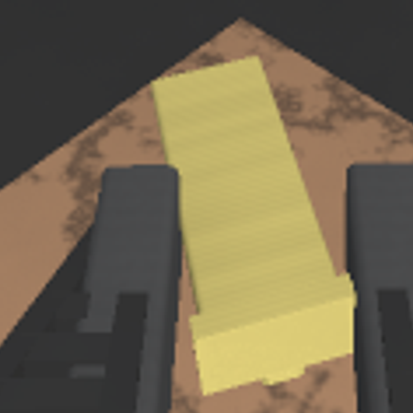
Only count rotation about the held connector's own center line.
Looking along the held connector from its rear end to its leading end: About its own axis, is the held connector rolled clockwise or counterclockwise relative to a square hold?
Counterclockwise
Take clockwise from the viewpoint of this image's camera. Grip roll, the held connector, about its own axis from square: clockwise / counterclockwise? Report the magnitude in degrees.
Counterclockwise, 6 degrees
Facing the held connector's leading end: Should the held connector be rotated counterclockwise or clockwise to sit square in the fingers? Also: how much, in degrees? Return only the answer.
Counterclockwise, 6 degrees
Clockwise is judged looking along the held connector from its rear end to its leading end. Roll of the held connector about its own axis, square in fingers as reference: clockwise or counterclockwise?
Counterclockwise
